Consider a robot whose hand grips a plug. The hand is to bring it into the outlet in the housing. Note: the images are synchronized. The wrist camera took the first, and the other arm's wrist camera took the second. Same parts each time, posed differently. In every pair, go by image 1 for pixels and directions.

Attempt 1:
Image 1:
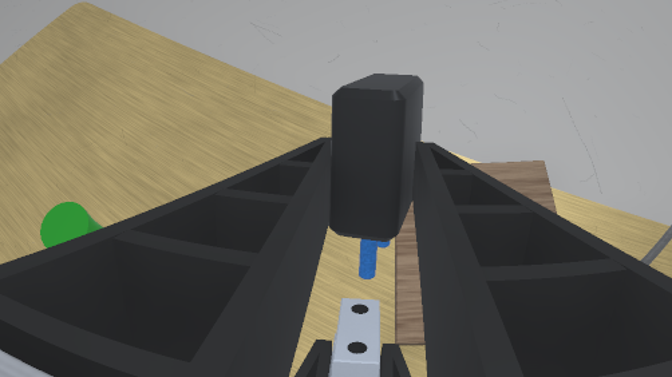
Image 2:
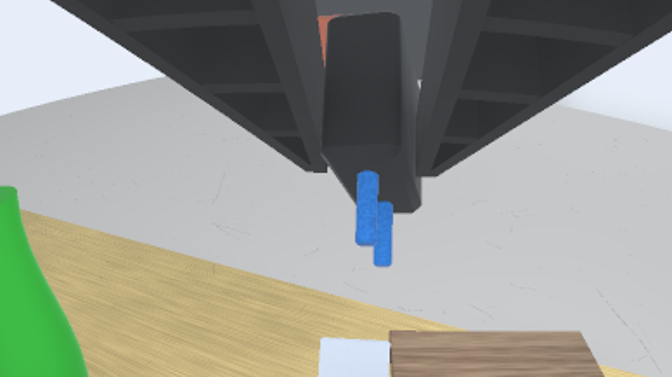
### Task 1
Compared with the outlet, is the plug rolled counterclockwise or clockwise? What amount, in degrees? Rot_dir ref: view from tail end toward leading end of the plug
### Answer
Clockwise, 13°
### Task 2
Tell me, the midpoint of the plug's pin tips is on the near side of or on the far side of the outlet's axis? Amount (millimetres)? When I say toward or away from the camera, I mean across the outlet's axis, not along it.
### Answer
Far side, 6.0 mm

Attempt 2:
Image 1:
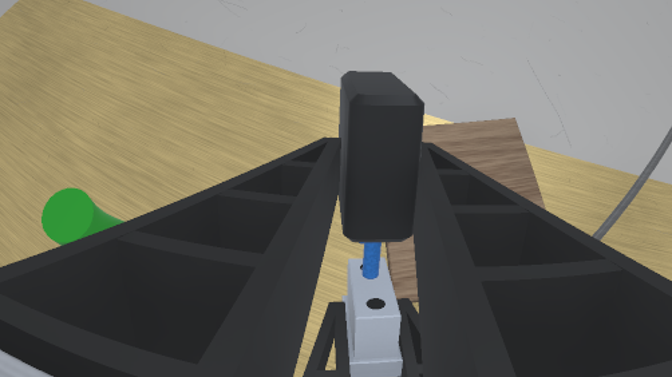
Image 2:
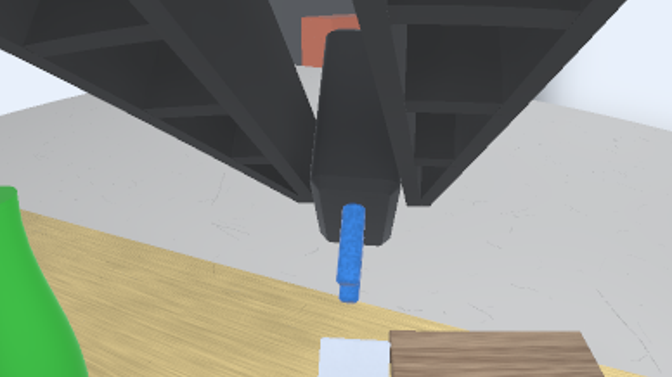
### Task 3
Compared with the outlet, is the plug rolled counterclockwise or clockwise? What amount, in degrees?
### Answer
0°
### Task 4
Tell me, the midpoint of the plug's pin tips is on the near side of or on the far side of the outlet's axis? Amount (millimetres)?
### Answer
Near side, 1.1 mm

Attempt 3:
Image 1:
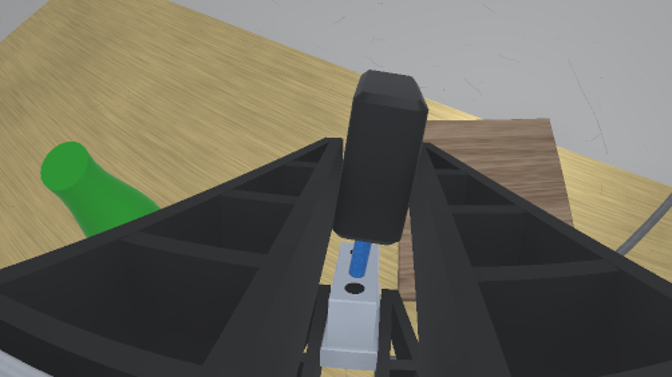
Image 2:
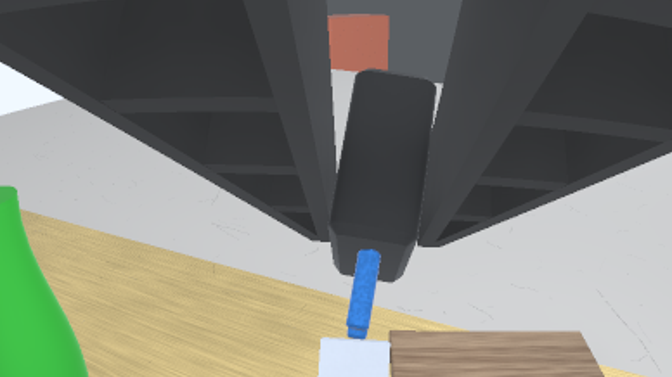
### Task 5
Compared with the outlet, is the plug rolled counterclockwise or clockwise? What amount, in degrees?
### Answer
0°
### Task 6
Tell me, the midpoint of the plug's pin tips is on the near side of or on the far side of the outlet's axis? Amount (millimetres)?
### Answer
Far side, 2.6 mm
